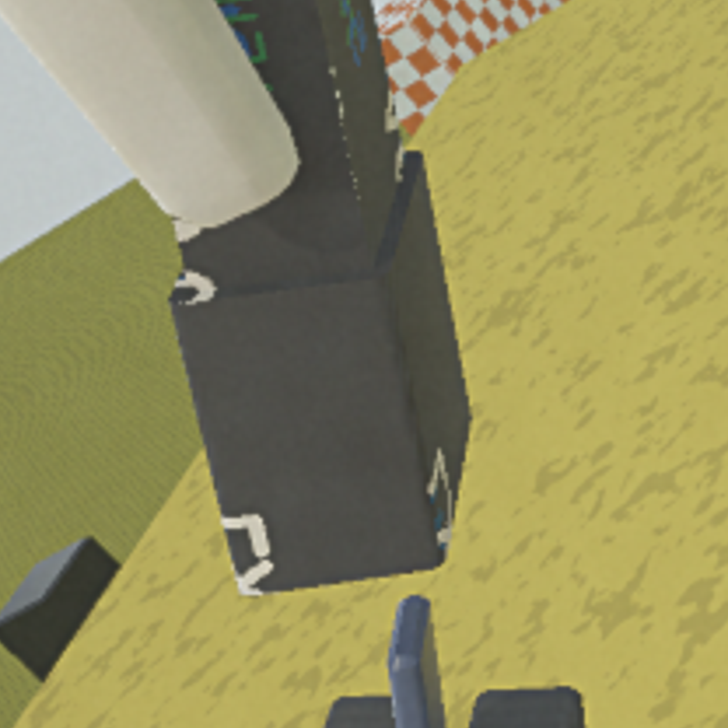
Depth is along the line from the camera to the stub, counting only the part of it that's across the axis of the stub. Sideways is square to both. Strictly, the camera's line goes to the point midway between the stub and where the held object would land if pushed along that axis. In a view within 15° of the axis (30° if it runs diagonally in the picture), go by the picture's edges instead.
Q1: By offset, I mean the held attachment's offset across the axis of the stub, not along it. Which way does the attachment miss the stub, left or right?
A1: left

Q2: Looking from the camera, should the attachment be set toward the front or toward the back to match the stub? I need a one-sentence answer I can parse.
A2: It should be set toward the front.

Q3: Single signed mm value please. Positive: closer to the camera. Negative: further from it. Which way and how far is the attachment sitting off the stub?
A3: -2

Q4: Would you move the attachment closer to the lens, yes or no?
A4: Yes

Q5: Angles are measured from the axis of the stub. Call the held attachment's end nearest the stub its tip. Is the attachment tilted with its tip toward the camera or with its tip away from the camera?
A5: It's tilted 3.3° with its tip toward the camera.

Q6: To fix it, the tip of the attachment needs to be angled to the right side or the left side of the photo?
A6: It needs to be angled to the left side.
